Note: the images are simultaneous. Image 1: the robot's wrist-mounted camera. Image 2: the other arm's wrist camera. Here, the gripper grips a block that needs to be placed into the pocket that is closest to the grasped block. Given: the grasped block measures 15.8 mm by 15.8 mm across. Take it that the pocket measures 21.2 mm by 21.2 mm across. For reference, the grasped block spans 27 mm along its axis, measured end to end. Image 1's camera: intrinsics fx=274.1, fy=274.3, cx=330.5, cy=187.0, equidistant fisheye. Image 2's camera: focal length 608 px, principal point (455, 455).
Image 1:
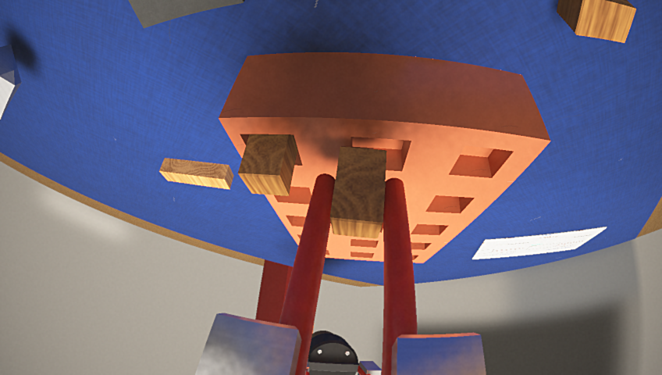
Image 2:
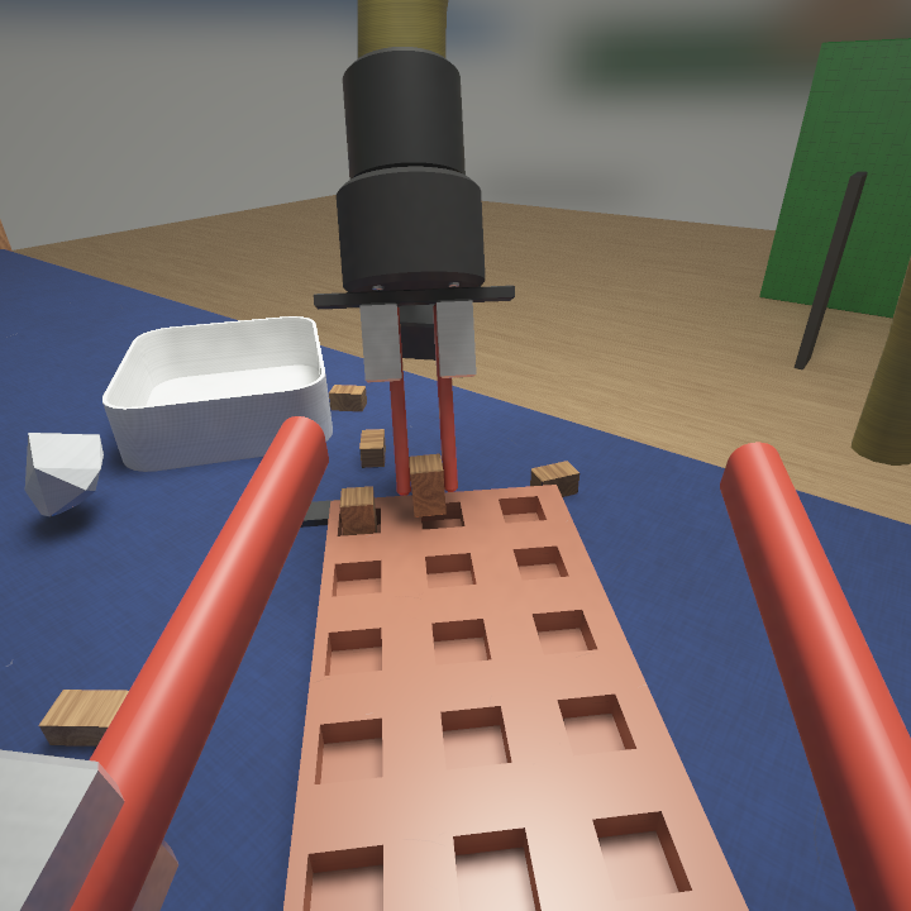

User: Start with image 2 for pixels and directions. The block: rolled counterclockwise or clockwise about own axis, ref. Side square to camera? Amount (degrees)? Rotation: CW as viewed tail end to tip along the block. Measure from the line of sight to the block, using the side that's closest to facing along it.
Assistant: 1 degree counterclockwise
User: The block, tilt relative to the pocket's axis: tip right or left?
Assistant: right
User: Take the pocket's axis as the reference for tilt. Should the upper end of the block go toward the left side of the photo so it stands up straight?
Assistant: No
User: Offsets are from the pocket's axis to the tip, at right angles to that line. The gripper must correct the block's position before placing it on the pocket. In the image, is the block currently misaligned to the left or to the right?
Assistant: To the left
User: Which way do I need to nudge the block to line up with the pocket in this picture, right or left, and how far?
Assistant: Right, 6.2 mm
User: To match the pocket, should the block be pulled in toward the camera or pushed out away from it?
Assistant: Pulled in
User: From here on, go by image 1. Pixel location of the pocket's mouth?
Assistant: (378, 155)
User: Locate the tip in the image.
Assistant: (362, 159)
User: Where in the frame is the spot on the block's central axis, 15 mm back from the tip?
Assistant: (359, 197)
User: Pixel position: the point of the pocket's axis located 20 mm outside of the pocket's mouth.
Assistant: (377, 204)
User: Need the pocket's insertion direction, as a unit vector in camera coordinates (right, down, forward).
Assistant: [0.10, -0.89, 0.45]
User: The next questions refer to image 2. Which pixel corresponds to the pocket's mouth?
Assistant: (441, 515)
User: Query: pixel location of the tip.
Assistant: (429, 507)
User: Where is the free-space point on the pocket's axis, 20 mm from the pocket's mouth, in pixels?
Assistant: (440, 482)
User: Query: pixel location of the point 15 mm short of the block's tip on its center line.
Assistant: (427, 482)
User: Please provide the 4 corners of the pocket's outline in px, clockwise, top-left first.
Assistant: (419, 504), (460, 501), (465, 526), (422, 529)
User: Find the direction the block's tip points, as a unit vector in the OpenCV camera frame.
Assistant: [0.05, 0.85, 0.52]
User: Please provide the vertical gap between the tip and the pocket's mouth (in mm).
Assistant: 3.9
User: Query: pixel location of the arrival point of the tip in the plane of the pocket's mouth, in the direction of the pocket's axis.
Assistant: (429, 513)
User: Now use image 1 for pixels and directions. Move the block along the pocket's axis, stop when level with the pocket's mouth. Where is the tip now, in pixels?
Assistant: (363, 151)
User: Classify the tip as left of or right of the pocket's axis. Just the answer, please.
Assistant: left
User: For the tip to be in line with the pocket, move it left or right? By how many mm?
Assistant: 5.9 mm right
